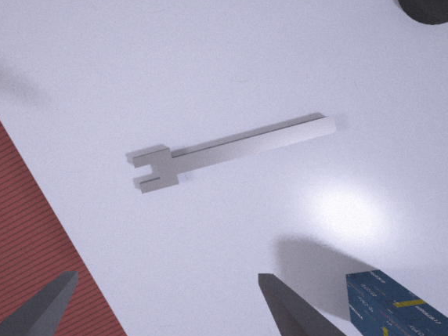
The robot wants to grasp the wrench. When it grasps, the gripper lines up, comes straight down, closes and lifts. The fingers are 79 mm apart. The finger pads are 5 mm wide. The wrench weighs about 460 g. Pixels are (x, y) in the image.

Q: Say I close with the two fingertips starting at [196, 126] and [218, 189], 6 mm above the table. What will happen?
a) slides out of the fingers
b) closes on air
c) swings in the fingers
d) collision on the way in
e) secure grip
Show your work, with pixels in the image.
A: Way in: clear.
The fingers overlap it by 6 mm from their tips.
Width at the pads: 19 mm
Once gripped, the pads press on it head-on.
Weight: about 460 g
Center of mass: [224, 152], 21 mm horizontally from the middle of where it's gripped
The pads can hold that.
Answer: e
